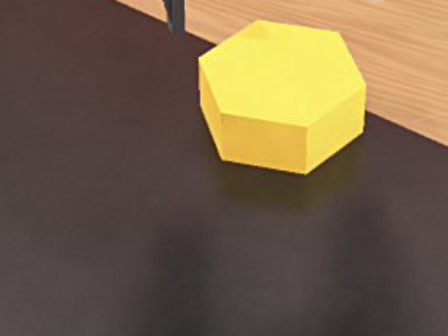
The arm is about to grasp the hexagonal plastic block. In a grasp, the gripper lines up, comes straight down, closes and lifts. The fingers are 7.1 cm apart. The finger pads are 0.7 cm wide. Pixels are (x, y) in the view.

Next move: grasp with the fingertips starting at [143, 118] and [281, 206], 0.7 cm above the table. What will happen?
The fingers miss it, and close on air.
